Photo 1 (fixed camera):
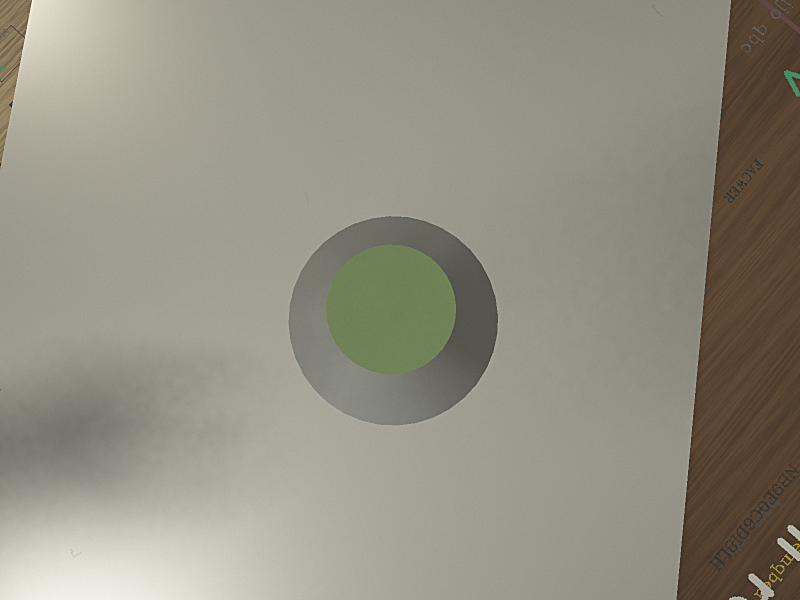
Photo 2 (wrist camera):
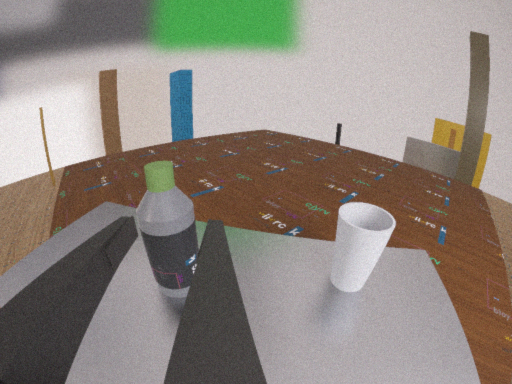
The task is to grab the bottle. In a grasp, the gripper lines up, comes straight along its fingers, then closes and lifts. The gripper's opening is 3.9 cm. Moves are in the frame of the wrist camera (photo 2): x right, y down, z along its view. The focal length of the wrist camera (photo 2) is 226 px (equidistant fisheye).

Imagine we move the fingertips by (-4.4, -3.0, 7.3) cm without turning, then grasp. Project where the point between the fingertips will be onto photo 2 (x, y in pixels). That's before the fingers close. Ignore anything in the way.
(154, 176)

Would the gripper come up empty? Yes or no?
Yes

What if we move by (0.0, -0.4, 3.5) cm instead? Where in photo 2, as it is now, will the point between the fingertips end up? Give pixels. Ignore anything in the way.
(190, 213)

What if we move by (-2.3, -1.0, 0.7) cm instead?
(138, 206)
